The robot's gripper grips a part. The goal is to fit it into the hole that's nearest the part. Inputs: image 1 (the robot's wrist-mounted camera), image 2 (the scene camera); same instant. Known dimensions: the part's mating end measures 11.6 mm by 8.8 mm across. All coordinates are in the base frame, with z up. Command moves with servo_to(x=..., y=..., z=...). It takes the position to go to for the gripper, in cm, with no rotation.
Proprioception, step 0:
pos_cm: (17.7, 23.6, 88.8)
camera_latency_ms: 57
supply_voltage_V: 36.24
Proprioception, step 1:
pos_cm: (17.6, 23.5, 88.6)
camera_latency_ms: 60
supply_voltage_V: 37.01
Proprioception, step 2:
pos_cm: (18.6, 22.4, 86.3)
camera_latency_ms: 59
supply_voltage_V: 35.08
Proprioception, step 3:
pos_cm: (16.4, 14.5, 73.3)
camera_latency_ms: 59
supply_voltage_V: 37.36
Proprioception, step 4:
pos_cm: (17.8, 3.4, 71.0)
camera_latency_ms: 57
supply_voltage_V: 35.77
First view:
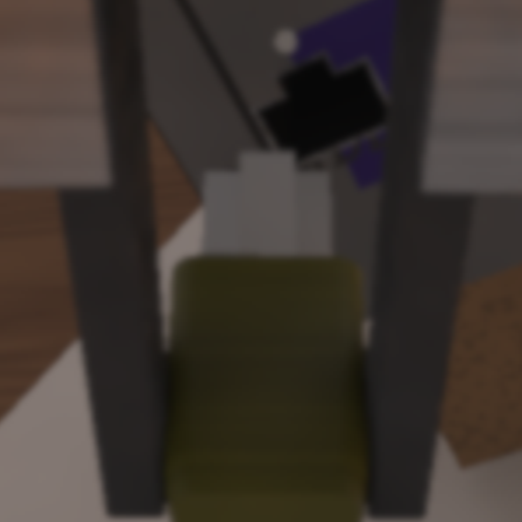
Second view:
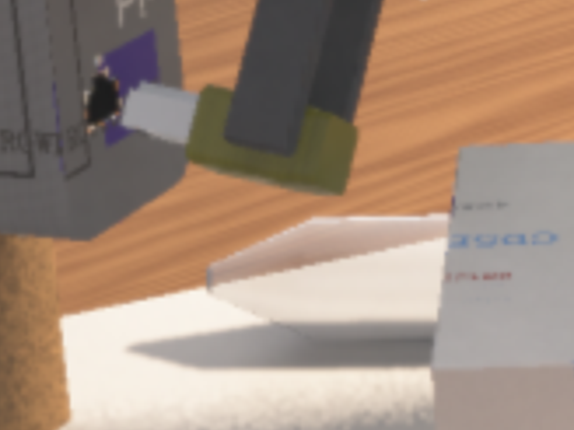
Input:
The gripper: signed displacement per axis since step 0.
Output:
(0.1, -20.2, -17.8)
